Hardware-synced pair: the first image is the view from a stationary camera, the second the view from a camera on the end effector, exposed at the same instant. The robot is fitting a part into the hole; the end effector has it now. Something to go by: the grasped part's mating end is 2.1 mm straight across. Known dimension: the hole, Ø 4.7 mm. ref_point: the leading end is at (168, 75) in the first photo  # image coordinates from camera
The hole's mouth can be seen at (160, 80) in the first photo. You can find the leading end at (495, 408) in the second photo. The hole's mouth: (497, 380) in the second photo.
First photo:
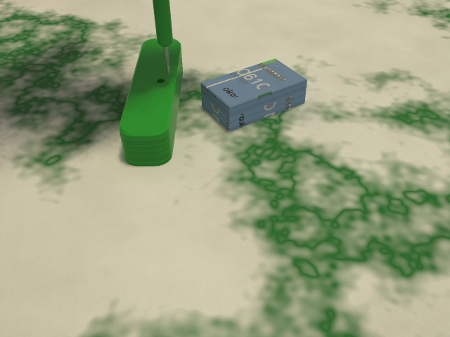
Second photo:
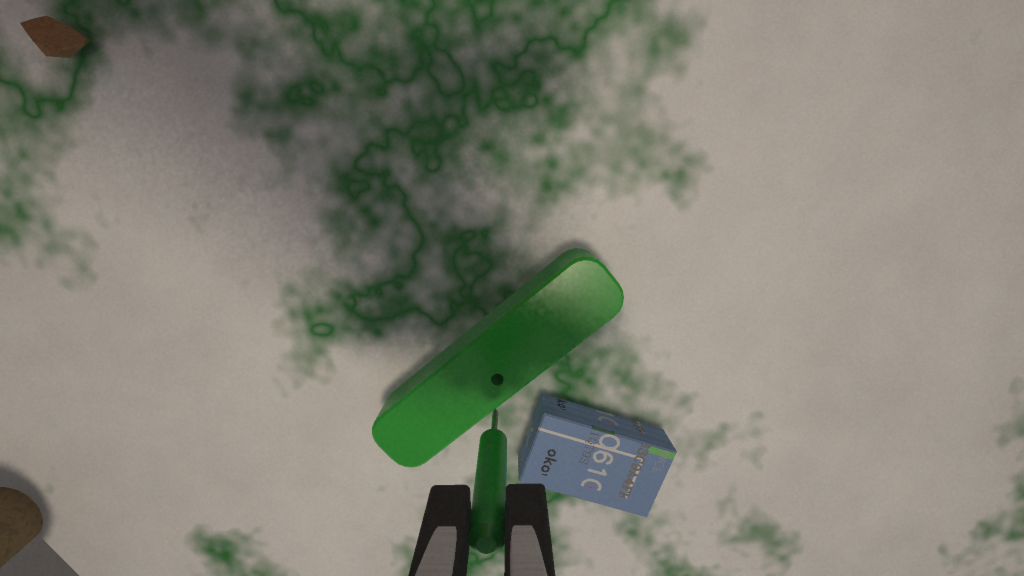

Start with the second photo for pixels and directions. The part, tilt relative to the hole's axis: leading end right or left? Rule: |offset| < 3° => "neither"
neither

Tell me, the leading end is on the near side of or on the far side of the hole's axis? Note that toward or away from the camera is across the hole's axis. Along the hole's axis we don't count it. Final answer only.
far side

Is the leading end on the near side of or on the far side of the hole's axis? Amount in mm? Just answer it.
8 mm to the far side

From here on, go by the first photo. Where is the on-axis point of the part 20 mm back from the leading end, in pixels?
(165, 42)

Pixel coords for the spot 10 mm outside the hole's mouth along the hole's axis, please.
(158, 65)

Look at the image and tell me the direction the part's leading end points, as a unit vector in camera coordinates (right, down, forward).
[0.02, 0.76, 0.65]

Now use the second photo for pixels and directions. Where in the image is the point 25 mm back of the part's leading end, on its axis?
(492, 449)

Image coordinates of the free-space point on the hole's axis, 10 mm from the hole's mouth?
(496, 392)

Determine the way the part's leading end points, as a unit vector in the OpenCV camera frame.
[0.00, -0.23, 0.97]

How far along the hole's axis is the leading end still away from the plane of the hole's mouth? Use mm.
6 mm

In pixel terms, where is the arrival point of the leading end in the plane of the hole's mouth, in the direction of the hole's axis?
(496, 400)

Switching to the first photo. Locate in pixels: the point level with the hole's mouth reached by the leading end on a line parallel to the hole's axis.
(169, 85)
